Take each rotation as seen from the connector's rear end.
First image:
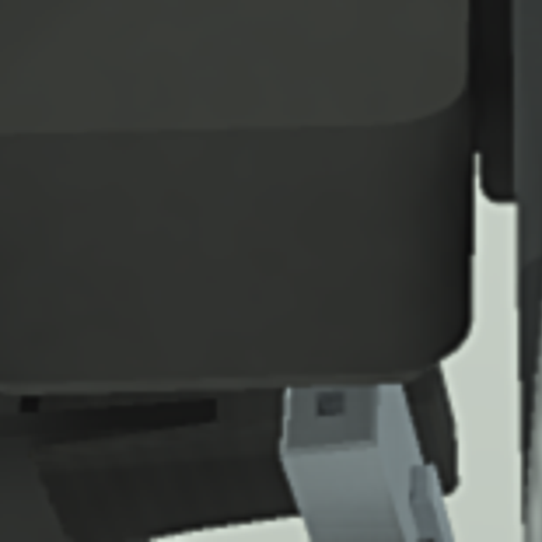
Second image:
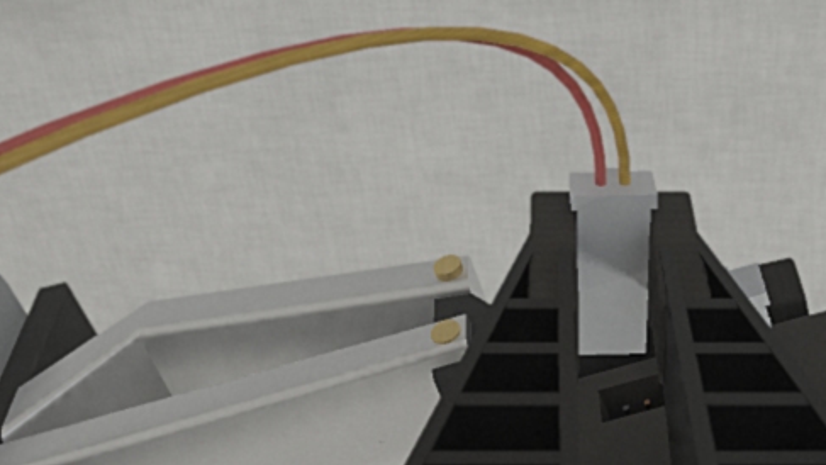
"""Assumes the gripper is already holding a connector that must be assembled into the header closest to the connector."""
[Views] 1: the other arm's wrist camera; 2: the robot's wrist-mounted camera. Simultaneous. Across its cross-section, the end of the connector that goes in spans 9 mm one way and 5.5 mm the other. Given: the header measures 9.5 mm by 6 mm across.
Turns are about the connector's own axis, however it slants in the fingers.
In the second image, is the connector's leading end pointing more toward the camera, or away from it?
Away
